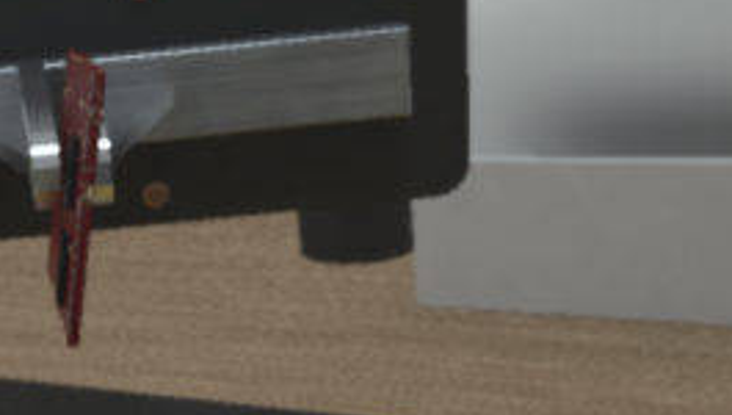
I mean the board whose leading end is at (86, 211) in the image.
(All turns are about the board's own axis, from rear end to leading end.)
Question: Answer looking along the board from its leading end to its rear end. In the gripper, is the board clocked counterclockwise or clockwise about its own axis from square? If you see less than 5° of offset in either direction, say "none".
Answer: clockwise
